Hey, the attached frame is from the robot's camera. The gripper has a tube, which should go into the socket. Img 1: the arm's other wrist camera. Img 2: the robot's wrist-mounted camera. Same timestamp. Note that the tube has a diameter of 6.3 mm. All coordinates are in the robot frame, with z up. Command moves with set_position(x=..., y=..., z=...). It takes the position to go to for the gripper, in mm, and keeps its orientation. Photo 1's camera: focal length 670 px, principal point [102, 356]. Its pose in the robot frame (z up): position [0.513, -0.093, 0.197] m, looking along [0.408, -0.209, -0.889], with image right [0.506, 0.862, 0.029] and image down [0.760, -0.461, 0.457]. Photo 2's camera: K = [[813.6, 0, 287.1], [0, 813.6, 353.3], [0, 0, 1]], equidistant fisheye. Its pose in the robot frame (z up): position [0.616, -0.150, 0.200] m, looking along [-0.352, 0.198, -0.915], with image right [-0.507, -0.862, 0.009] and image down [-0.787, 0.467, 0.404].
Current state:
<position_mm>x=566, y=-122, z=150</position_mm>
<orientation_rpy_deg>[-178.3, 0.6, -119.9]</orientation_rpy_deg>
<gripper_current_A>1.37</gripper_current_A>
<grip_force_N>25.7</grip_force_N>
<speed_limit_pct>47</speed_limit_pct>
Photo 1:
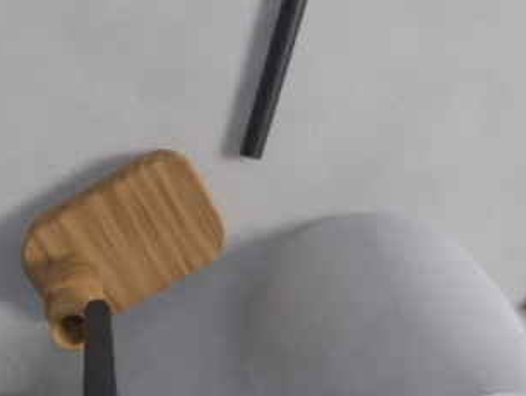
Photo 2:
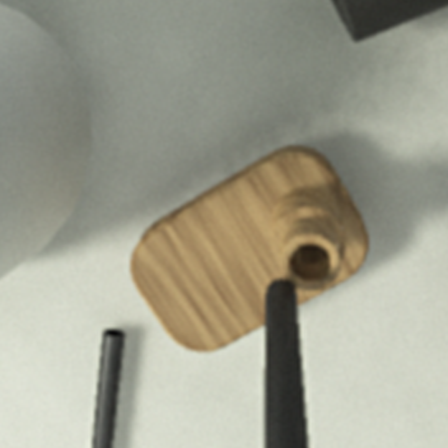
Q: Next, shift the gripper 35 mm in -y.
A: set_position(x=566, y=-157, z=150)

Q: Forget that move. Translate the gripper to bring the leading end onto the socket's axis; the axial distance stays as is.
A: set_position(x=568, y=-130, z=150)

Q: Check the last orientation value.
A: [-178.3, 0.6, -119.9]
